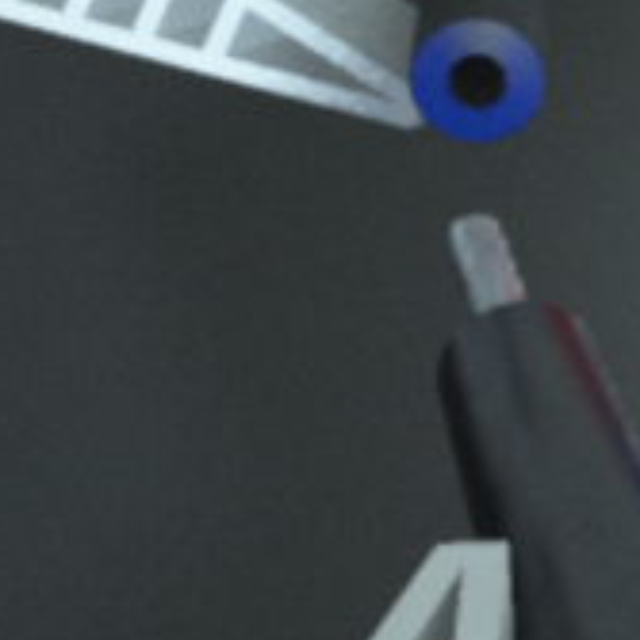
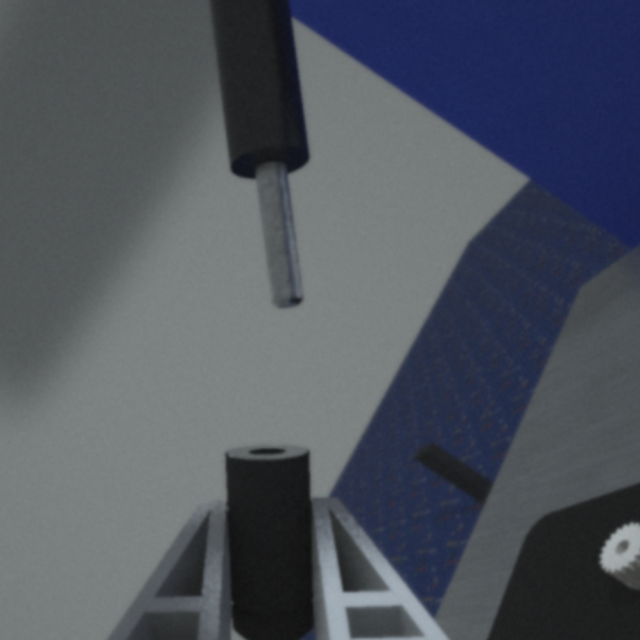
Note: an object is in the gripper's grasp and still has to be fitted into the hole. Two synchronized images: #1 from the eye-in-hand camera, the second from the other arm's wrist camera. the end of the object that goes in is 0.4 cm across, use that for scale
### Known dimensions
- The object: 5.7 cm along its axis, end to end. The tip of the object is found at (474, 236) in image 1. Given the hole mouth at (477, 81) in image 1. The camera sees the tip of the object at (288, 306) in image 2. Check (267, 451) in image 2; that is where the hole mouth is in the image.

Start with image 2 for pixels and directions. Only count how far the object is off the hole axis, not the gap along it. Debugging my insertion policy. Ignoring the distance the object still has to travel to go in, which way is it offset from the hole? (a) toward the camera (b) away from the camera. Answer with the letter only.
b

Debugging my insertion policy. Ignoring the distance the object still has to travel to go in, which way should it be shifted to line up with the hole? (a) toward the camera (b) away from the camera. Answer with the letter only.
a

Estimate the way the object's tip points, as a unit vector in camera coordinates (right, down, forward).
[0.13, 0.99, -0.01]

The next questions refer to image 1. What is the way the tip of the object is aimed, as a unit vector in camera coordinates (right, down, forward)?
[-0.19, -0.46, 0.87]

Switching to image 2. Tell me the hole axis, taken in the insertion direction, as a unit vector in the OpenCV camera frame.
[0.04, 0.99, 0.14]

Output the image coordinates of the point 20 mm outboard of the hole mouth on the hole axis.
(261, 290)

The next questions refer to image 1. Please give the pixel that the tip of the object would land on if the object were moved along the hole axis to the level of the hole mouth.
(480, 125)

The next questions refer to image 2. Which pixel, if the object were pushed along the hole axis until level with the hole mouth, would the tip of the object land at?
(292, 448)

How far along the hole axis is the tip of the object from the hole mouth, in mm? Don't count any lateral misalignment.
18 mm

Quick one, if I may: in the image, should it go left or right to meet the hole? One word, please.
left

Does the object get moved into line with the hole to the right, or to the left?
left

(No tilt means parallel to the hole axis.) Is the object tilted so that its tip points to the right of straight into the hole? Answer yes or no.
yes

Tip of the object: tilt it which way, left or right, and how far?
5.5° to the left

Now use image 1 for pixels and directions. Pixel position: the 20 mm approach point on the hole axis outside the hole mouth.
(470, 201)

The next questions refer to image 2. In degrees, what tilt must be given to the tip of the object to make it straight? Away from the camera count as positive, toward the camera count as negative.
+8.6°

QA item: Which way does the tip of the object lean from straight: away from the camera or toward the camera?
The tip leans 8.6° toward the camera.

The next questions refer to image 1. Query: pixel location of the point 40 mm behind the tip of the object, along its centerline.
(595, 604)

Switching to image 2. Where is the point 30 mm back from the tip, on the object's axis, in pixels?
(257, 68)

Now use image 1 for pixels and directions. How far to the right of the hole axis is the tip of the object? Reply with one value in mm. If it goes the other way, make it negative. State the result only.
0
